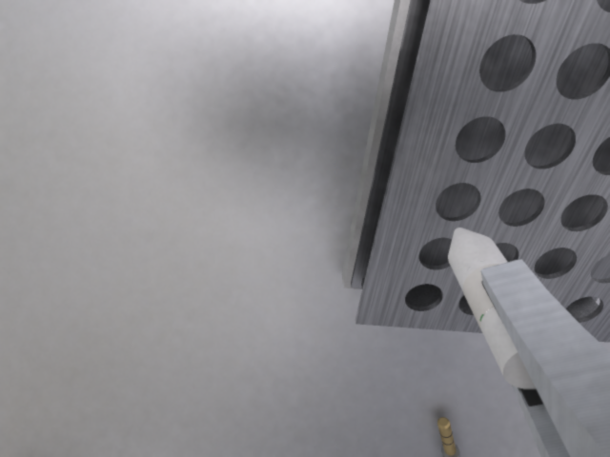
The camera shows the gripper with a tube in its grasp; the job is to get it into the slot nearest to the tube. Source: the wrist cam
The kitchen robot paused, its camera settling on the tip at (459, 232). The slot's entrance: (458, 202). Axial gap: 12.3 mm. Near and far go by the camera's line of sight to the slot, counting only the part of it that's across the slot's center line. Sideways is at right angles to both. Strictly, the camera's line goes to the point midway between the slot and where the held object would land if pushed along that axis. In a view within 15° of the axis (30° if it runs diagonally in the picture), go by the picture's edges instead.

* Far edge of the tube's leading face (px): (461, 235)
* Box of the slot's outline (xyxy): [435, 182, 480, 221]
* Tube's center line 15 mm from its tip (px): (480, 269)
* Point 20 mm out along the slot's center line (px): (485, 247)
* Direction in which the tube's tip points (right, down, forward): [0.03, -0.52, 0.86]
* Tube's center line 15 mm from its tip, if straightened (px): (481, 272)
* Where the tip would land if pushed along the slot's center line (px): (444, 206)
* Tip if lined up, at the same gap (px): (474, 228)
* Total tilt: 3°
